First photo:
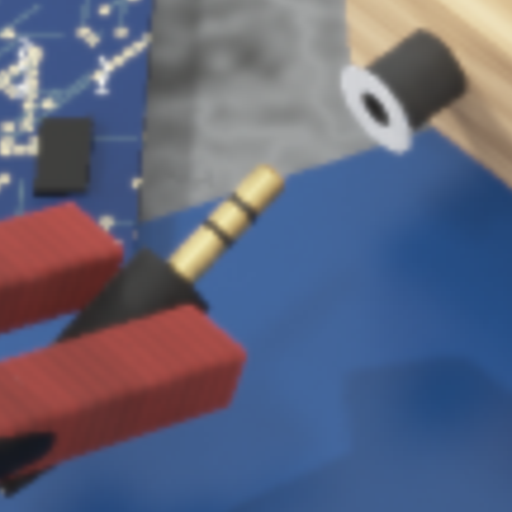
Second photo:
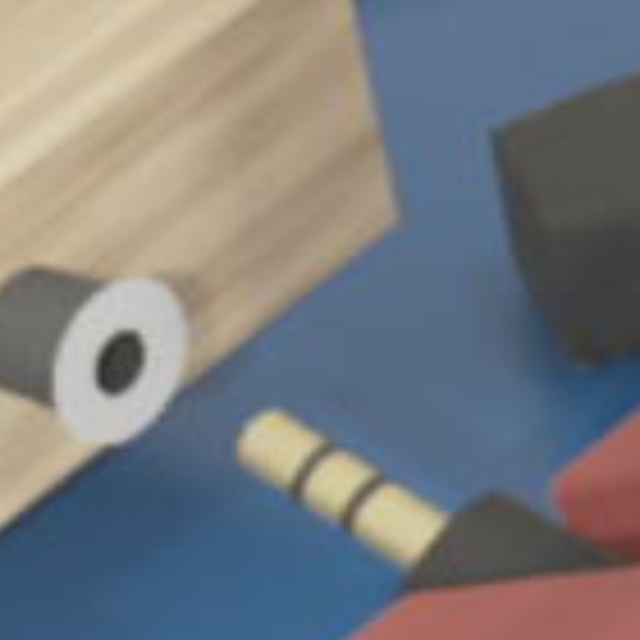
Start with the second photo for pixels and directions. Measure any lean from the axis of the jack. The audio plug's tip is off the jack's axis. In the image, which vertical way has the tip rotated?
Up
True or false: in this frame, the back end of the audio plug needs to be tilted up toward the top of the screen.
True
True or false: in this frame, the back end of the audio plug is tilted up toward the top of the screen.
False
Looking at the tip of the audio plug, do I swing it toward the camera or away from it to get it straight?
Away
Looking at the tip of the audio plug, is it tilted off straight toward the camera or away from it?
Toward
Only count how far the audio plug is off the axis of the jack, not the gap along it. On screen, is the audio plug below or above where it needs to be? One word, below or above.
below
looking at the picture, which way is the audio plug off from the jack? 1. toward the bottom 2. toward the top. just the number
1
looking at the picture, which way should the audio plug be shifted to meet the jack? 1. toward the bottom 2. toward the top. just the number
2
